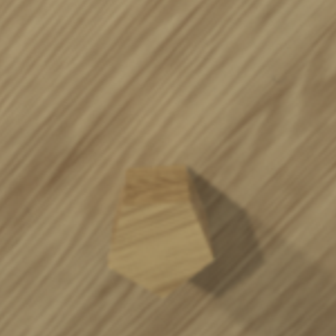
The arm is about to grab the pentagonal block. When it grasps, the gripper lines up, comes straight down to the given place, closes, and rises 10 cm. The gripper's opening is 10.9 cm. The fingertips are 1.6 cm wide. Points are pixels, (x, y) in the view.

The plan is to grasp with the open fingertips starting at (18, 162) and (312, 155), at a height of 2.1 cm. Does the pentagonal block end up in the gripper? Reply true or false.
false
